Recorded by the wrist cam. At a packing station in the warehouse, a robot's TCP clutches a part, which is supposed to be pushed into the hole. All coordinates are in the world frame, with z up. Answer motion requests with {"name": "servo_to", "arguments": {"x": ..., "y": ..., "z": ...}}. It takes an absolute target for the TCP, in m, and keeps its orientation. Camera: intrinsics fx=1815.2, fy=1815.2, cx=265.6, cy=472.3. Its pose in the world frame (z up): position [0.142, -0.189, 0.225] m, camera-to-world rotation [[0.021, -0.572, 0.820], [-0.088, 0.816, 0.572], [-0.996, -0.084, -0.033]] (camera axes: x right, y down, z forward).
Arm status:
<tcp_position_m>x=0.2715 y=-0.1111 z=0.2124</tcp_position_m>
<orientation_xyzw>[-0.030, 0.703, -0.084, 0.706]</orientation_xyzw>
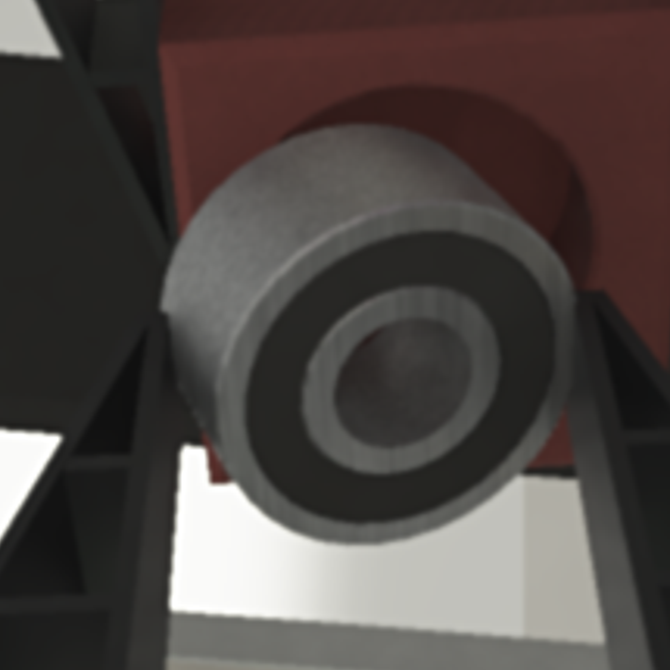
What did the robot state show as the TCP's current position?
x=0.2715 y=-0.1111 z=0.2124
